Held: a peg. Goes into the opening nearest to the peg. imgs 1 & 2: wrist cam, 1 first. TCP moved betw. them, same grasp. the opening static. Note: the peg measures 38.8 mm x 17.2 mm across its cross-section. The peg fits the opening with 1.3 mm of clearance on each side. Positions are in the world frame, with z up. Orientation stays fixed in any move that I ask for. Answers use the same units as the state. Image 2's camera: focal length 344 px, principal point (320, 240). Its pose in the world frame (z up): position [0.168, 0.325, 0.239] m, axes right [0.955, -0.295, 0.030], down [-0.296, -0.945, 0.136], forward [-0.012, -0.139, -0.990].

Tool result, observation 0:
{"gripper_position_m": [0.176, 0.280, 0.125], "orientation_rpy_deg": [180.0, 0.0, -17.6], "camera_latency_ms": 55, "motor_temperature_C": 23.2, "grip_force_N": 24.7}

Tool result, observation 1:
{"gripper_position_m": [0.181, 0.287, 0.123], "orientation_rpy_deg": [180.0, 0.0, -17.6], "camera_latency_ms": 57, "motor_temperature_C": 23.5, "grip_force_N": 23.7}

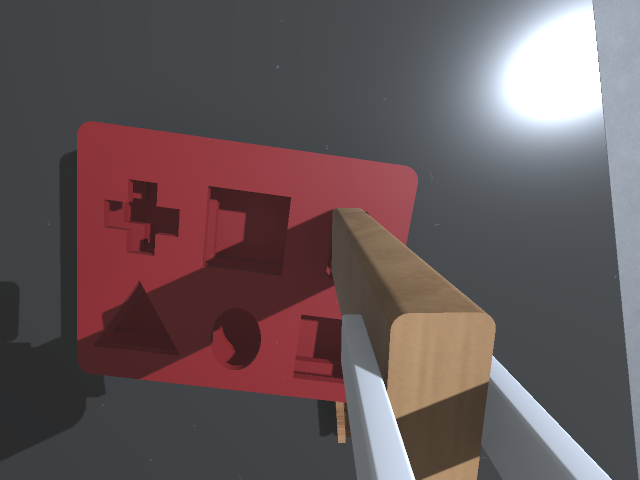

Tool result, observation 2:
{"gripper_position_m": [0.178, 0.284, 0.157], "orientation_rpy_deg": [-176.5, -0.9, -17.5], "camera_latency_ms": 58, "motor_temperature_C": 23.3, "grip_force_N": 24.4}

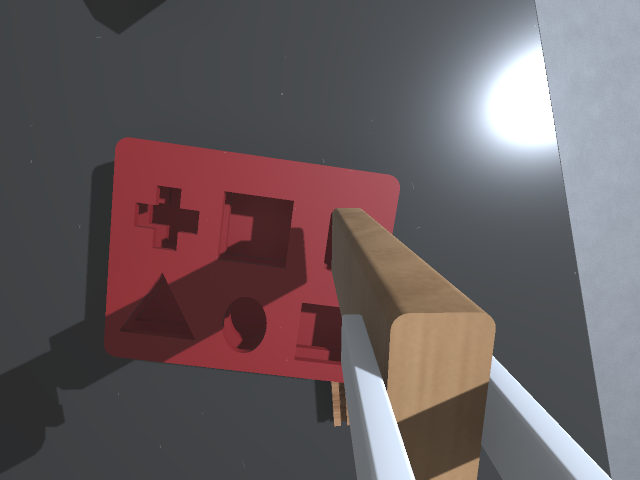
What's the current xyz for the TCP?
[0.178, 0.284, 0.157]

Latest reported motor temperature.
23.3 C

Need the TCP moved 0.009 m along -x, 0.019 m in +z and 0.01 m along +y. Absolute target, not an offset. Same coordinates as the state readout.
[0.169, 0.294, 0.176]
